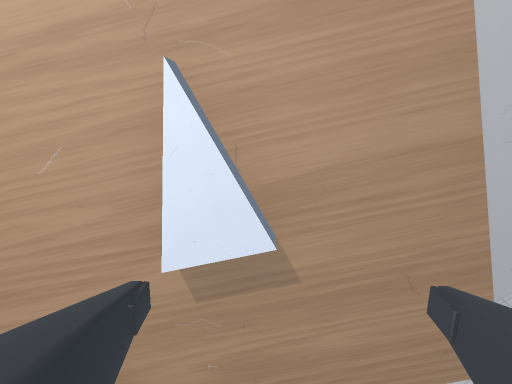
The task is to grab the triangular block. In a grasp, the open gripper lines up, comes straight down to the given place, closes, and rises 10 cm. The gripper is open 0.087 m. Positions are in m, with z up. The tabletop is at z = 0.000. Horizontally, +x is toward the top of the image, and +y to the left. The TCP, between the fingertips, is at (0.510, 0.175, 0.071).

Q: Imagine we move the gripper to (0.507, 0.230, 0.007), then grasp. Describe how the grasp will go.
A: A finger hits the triangular block on the way in.
